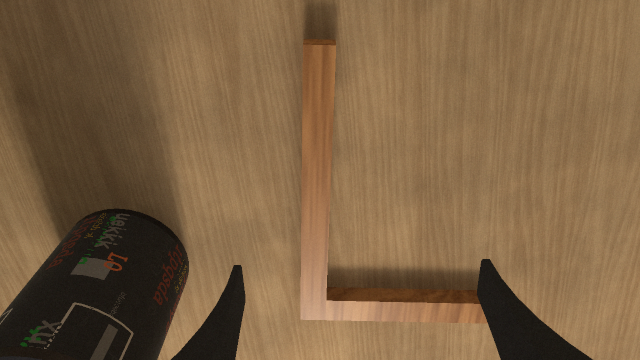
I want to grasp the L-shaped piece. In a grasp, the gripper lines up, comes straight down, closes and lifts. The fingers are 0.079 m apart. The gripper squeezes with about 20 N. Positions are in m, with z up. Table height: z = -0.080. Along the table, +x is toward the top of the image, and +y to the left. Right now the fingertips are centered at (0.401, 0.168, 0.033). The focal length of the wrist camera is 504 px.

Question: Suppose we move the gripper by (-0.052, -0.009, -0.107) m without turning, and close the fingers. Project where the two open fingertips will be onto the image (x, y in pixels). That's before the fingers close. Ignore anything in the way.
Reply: (291, 235) and (429, 231)

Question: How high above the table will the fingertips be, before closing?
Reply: 0.006 m

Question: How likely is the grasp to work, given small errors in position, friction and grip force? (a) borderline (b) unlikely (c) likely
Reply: c

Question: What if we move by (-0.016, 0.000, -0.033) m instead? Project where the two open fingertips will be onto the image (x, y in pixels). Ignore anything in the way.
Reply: (257, 261) and (451, 256)

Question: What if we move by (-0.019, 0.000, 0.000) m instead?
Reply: (247, 324) and (470, 319)
